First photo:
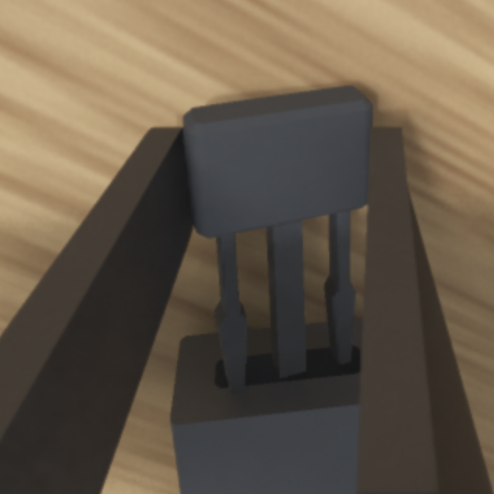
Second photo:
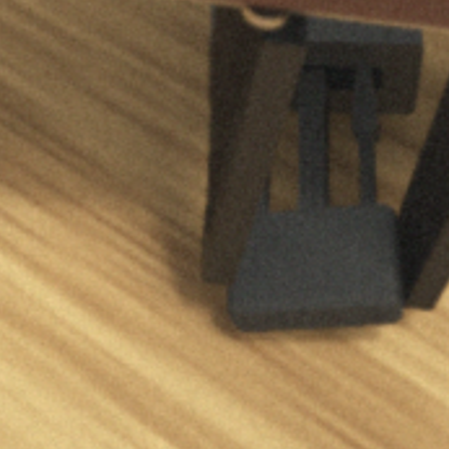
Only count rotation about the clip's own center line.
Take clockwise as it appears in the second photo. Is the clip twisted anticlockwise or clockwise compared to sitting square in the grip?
Anticlockwise
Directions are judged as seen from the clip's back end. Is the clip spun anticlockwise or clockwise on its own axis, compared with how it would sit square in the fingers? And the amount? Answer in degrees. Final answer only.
Anticlockwise, 22°
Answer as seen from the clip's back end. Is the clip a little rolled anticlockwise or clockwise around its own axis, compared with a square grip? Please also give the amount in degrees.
Anticlockwise, 22°
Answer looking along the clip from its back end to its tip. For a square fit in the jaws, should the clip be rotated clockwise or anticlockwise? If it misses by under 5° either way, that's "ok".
Clockwise
